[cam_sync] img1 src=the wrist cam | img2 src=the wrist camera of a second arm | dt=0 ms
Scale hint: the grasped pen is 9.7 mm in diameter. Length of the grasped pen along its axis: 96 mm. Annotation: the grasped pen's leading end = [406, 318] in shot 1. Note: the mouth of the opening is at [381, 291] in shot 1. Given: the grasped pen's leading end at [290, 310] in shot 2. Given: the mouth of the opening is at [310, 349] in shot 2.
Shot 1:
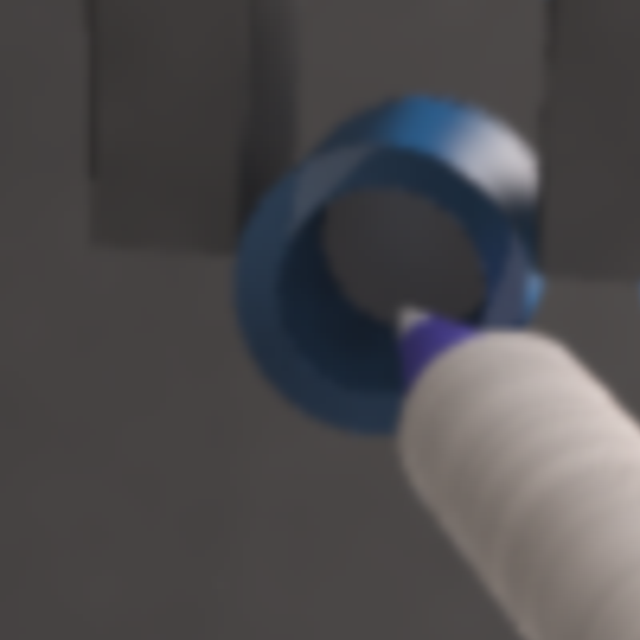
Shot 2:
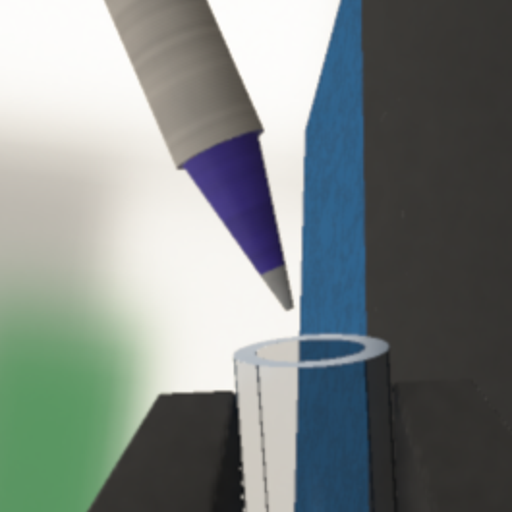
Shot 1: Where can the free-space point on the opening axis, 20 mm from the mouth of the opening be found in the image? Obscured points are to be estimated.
[339, 356]
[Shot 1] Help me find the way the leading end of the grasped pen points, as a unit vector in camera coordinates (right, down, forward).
[-0.35, -0.36, 0.86]
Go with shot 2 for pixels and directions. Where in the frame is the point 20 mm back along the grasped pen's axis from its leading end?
[210, 126]
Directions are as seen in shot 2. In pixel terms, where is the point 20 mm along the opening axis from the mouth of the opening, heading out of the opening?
[297, 147]
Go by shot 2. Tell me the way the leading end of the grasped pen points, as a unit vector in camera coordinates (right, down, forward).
[0.40, 0.92, -0.02]
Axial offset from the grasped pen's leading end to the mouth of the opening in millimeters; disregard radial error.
4.0 mm
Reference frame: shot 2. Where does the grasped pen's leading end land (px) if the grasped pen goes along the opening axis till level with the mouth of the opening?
[292, 349]
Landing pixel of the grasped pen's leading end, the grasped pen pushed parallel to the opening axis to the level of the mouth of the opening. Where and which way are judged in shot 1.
[413, 306]
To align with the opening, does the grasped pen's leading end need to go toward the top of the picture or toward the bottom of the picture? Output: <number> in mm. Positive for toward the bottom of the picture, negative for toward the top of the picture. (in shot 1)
-0.8
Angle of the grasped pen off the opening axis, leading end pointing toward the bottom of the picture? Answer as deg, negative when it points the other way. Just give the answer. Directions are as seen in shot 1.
-9
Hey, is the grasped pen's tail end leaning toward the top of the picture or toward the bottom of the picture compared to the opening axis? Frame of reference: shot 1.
down
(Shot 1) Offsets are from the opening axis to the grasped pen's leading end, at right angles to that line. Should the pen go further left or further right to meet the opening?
left
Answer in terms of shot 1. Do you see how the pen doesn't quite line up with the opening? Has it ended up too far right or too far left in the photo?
It's ended up too far right.
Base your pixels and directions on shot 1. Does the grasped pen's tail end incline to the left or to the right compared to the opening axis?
right
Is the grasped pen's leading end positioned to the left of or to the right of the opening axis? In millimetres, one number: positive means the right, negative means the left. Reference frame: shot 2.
-1.7
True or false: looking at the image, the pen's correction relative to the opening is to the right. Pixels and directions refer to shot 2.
True
